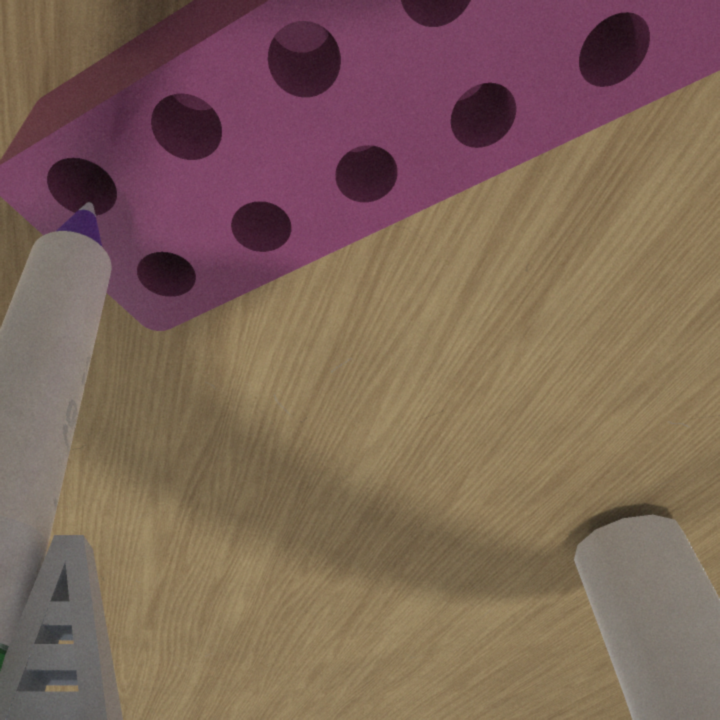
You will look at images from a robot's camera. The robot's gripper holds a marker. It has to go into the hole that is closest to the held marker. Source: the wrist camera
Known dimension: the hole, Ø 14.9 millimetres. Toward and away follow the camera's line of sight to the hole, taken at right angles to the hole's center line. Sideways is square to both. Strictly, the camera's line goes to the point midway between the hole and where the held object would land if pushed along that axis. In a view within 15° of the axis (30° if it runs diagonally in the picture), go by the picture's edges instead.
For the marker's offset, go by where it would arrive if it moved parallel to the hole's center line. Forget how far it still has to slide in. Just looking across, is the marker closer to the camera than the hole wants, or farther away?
closer
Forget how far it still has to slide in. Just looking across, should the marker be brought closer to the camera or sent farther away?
farther away
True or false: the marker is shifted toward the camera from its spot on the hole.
True
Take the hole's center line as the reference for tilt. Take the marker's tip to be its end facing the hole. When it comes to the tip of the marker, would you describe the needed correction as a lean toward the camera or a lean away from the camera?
Toward
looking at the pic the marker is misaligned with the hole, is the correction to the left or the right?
to the left
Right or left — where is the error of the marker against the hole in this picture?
Right
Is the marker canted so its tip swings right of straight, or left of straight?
Left
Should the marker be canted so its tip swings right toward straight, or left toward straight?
Right
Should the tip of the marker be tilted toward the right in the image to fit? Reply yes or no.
yes
